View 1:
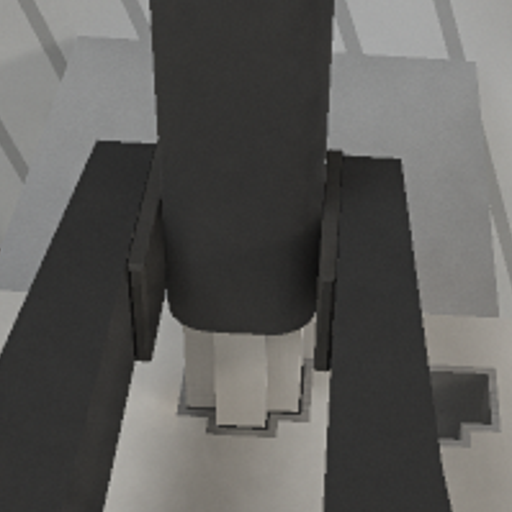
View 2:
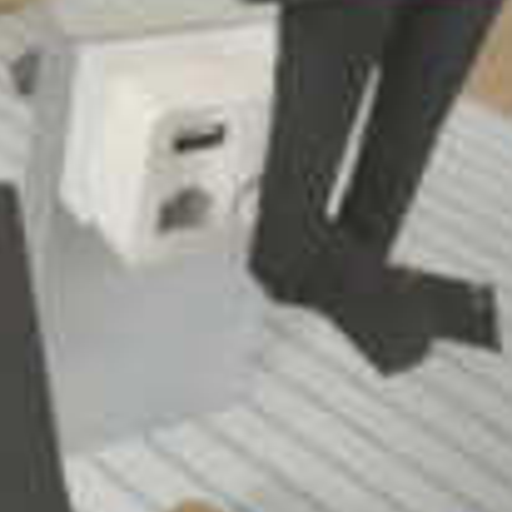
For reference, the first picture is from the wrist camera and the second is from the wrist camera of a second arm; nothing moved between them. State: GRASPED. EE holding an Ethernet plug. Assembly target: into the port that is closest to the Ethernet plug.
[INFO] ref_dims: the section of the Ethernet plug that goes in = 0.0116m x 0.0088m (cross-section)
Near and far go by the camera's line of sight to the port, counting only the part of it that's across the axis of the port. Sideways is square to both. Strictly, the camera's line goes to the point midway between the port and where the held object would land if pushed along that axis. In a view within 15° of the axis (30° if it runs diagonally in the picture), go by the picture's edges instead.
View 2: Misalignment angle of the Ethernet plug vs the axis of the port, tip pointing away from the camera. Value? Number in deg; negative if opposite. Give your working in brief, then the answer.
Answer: If it were straight, the Ethernet plug would be seen about 52° from end-on
It's seen about 52° from end-on
Its tail end leans 52 - 52 = 0°
=> 0
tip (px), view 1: (245, 386)
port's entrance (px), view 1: (247, 386)
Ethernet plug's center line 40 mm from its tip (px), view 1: (245, 84)
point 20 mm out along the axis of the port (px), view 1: (247, 252)
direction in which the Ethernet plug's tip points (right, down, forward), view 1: [-0.07, 0.77, 0.64]
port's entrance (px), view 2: (258, 197)
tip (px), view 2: (259, 197)
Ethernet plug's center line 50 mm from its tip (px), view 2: (398, 335)
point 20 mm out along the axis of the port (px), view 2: (310, 248)
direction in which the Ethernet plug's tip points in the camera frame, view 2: [-0.40, -0.54, 0.74]
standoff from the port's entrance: 0.2 mm
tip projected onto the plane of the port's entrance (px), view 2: (258, 197)
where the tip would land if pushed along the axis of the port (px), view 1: (245, 387)
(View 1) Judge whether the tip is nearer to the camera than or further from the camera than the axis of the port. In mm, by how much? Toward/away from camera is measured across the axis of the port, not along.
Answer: nearer, 0.1 mm
